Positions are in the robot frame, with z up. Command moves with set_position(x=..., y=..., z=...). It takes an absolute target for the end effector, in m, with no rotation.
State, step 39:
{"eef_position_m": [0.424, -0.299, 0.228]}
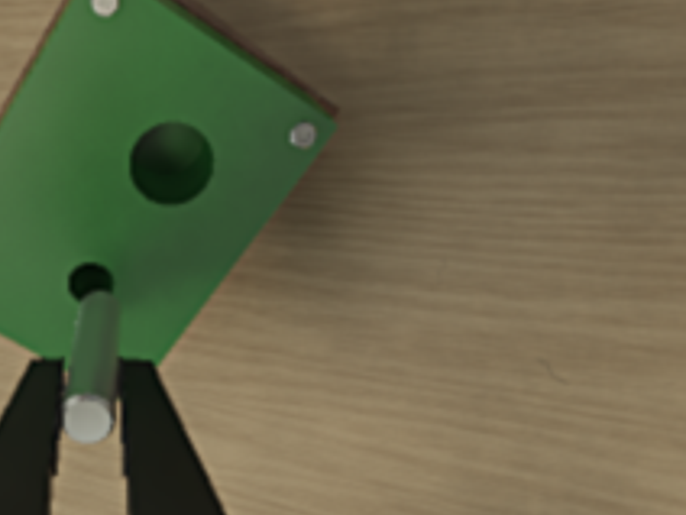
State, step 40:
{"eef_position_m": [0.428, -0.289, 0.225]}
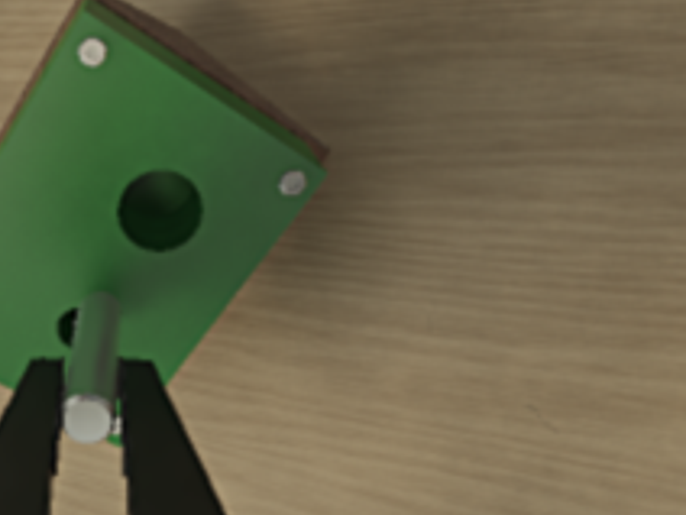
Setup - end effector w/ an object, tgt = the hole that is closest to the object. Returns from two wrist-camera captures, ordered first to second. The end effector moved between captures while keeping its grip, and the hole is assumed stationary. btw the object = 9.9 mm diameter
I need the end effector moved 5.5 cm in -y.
set_position(x=0.428, y=-0.344, z=0.225)
